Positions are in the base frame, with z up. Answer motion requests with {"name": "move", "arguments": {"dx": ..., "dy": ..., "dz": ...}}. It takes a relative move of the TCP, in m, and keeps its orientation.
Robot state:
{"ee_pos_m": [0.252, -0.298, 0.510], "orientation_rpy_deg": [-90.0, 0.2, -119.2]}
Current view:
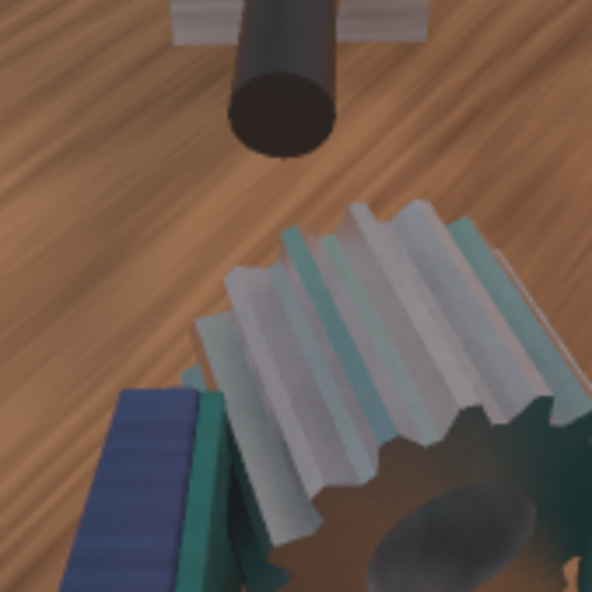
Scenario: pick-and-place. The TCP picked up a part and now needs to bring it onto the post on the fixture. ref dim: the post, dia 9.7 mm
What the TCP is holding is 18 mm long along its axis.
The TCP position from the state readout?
[0.252, -0.298, 0.510]
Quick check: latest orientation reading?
[-90.0, 0.2, -119.2]
